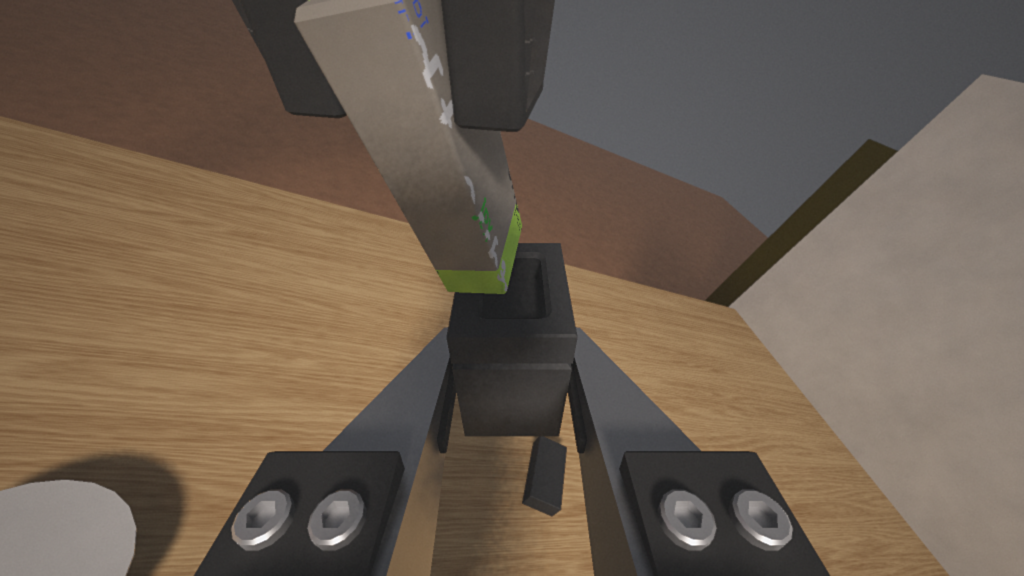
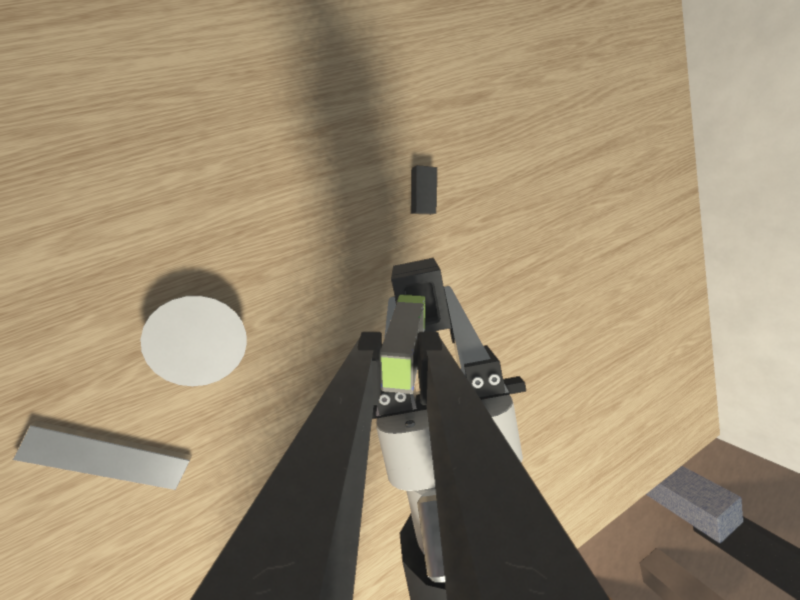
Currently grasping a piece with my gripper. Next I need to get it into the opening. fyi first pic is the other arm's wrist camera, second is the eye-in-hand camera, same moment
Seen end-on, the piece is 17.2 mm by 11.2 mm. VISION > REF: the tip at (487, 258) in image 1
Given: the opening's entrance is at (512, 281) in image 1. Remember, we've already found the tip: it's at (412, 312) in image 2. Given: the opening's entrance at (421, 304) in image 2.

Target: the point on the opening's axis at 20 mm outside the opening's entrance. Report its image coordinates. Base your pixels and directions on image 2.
(424, 318)
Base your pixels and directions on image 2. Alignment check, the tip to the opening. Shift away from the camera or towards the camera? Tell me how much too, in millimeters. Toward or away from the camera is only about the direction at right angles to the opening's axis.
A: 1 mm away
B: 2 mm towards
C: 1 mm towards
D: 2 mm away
C
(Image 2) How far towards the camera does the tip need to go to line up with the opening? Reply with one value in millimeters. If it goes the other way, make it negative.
+1
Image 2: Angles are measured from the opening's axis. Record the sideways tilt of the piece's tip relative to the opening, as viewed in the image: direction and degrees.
Right, 10°
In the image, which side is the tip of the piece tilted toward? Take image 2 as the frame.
Right
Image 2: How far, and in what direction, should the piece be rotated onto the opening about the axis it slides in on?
12 degrees counterclockwise
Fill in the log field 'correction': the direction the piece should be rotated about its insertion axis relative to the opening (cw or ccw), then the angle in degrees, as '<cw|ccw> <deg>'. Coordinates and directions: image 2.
ccw 12
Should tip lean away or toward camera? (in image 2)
away
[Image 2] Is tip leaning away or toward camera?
toward
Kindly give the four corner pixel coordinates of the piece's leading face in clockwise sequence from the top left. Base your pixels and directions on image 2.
(401, 295), (423, 296), (423, 327), (401, 326)
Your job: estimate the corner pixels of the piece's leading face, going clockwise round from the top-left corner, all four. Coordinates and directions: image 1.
(473, 229), (519, 229), (503, 293), (452, 291)
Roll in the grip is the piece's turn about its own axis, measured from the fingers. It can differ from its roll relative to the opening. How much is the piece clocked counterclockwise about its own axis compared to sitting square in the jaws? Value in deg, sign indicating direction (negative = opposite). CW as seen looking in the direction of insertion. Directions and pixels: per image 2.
+1
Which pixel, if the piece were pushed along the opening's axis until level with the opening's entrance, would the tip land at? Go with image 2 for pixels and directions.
(412, 307)
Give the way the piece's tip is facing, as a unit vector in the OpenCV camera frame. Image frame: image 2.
[0.16, -0.47, 0.87]
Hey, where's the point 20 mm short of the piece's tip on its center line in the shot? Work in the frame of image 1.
(453, 169)
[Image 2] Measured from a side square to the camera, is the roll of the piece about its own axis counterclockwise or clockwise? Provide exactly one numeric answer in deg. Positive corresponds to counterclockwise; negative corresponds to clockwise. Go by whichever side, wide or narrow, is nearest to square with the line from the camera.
+12
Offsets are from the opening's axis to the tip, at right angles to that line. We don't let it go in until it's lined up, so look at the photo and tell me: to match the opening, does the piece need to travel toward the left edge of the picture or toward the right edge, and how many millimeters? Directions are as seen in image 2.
Toward the right edge, 5 mm
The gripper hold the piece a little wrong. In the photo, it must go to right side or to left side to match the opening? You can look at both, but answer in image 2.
Right side
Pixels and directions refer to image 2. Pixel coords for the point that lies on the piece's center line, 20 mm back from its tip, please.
(405, 337)
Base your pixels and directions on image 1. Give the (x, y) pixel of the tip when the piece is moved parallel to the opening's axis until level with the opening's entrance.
(488, 284)
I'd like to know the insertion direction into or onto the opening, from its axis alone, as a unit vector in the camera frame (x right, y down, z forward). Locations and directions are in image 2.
[0.01, -0.26, 0.96]
